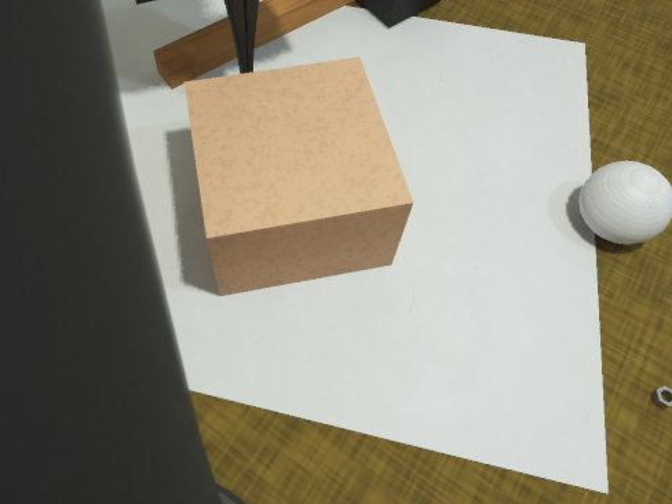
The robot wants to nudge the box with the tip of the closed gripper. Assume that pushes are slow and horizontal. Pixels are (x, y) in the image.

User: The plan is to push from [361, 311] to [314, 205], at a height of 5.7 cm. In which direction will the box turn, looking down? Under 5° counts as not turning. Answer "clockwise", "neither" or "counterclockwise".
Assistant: neither
